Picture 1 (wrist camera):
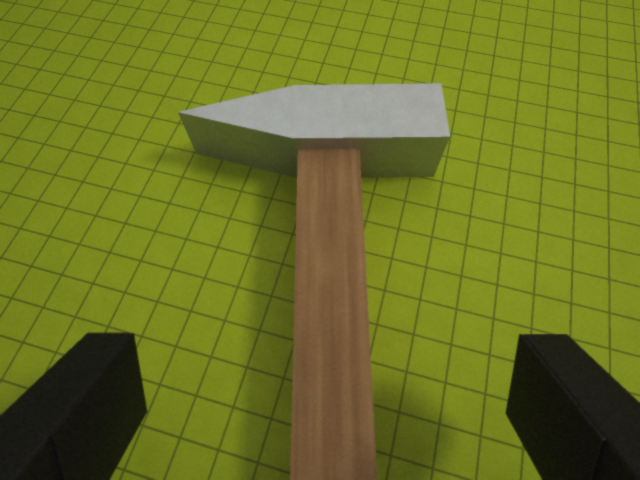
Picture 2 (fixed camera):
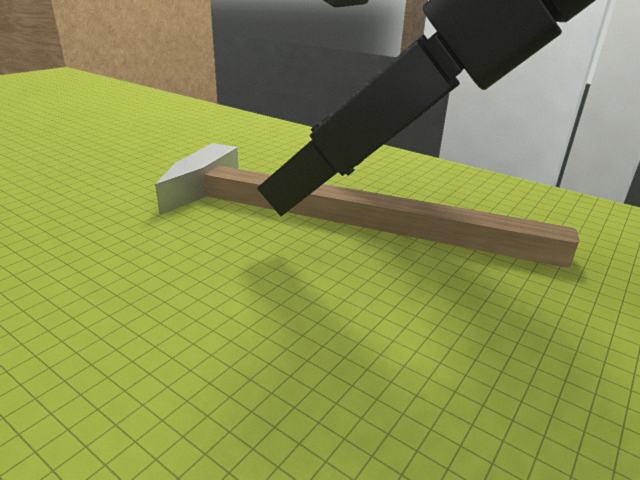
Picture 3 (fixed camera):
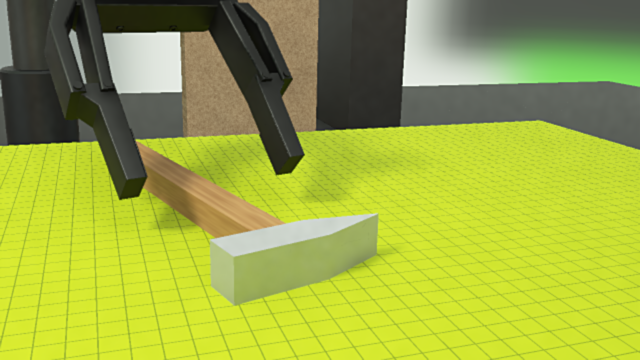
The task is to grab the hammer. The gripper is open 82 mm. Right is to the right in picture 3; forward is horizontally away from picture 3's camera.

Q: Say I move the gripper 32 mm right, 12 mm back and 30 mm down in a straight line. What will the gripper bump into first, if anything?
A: The table
